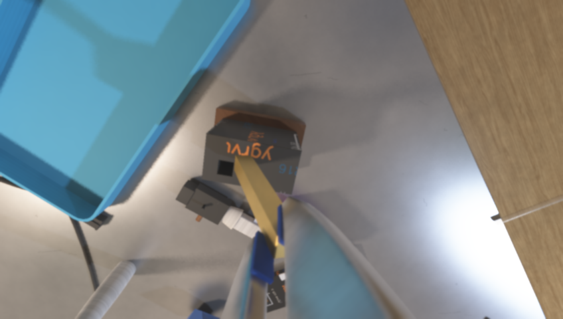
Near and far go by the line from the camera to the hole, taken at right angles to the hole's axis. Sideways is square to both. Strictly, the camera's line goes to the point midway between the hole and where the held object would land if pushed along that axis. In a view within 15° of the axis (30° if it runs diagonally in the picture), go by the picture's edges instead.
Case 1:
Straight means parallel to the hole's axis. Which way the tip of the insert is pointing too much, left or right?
It points too much to the left.
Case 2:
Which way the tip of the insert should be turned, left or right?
It should be turned to the right.
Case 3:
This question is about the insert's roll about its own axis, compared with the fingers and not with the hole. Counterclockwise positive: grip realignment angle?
-28°
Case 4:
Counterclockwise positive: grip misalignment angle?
+28°
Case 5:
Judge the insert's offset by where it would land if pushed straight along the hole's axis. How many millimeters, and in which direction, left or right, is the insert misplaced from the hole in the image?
7.9 mm, right
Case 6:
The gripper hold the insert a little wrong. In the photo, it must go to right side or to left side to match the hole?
Left side
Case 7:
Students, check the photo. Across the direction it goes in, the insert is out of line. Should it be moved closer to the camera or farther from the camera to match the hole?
Farther
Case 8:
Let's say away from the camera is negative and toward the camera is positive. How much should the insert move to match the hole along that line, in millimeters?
-11.0 mm
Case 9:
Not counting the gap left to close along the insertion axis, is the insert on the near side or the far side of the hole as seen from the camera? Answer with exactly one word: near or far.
near
